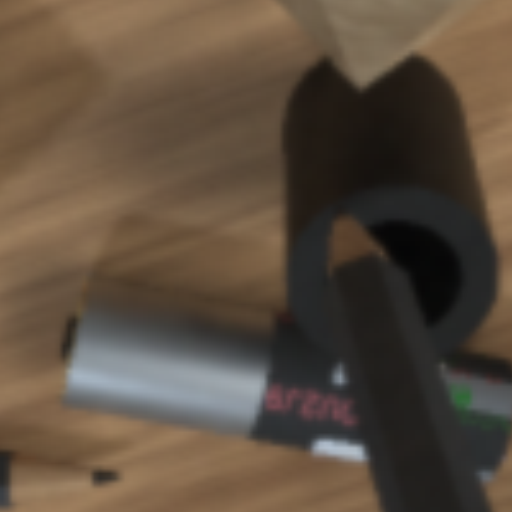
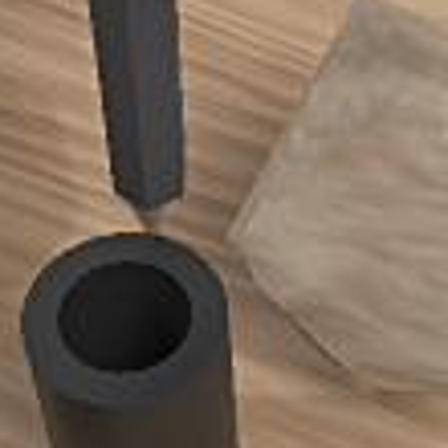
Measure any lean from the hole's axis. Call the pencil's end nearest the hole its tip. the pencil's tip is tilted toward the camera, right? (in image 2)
no
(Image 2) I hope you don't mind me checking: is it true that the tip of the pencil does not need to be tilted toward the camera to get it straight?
No
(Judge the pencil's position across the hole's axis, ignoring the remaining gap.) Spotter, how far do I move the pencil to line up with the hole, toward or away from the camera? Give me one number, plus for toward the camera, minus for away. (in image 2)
+11.9 mm
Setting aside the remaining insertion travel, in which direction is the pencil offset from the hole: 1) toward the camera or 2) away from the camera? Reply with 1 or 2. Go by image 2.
2
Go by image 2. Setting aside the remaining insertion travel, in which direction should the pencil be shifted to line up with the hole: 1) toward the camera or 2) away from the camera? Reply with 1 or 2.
1
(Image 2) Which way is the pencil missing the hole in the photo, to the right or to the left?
It's missing it to the right.
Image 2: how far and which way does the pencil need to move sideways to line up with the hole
5.7 mm left
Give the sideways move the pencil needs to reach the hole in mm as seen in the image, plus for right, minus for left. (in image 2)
-5.7 mm
